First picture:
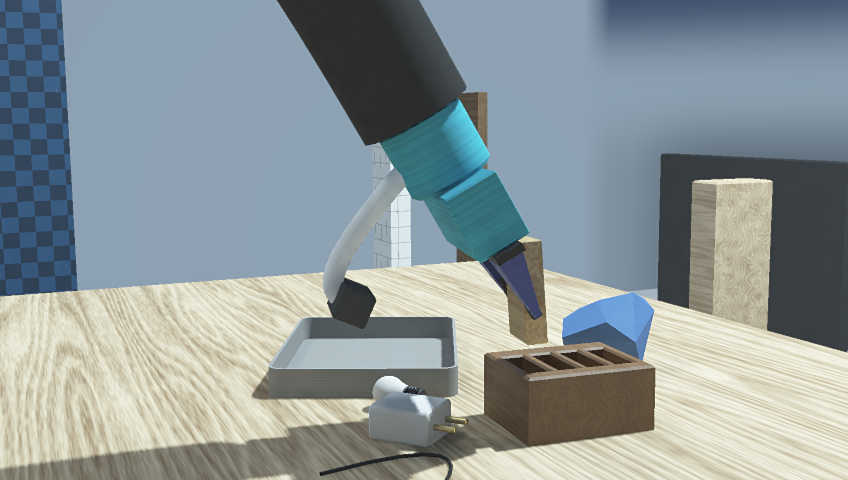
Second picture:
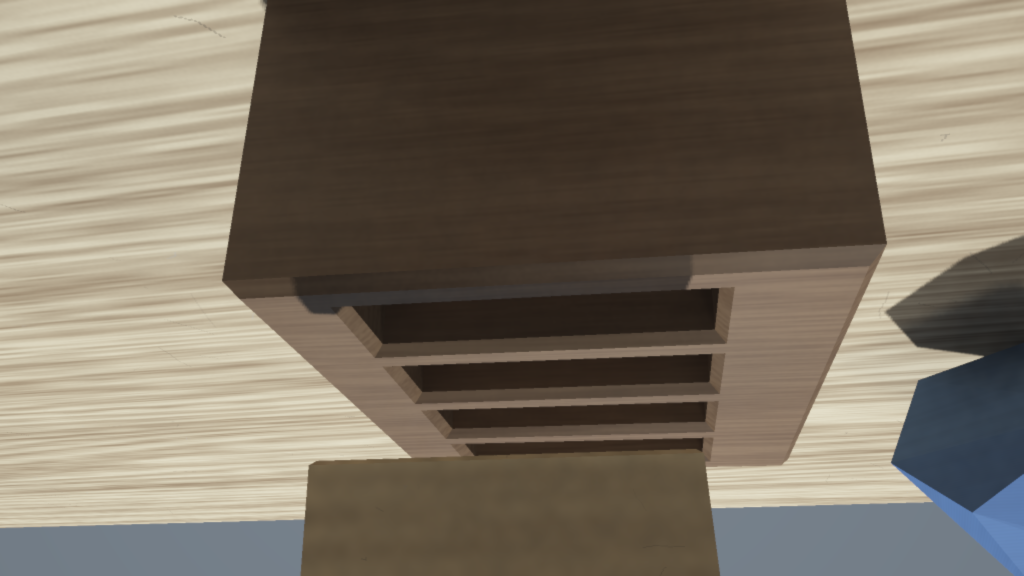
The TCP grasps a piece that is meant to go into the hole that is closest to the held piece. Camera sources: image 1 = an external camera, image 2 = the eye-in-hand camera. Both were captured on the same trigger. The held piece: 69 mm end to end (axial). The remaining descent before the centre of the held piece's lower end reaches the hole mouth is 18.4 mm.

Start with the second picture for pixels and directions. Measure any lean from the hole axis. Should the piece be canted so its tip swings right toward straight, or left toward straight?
Right

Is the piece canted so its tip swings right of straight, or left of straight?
Left

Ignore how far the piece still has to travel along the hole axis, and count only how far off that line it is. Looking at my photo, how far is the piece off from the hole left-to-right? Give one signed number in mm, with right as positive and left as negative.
-3.3 mm

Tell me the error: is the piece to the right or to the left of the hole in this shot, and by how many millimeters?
To the left, 3.3 millimeters

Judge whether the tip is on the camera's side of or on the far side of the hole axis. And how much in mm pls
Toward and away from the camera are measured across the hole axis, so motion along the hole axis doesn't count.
far side, 0.7 mm

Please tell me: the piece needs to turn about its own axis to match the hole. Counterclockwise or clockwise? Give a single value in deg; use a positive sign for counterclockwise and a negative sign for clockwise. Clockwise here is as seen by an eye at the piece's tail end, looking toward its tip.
9.1

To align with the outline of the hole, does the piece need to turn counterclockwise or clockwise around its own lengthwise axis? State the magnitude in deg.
counterclockwise, 9.1°

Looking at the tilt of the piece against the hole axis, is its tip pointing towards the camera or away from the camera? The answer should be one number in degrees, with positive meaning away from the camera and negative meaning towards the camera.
3.4

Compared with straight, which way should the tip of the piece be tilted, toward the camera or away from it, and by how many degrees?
Toward the camera, 3.4°
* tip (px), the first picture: (528, 338)
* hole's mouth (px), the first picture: (525, 363)
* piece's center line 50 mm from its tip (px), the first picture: (523, 266)
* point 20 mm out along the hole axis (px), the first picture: (526, 335)
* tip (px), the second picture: (507, 471)
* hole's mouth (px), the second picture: (536, 326)
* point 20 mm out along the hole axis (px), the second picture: (535, 483)
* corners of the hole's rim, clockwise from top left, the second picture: (345, 311), (720, 292), (715, 340), (381, 354)
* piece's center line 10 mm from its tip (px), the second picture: (509, 556)
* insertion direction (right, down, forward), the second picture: [0.02, -0.91, 0.41]
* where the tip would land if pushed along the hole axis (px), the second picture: (509, 327)
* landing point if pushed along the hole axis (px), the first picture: (528, 364)
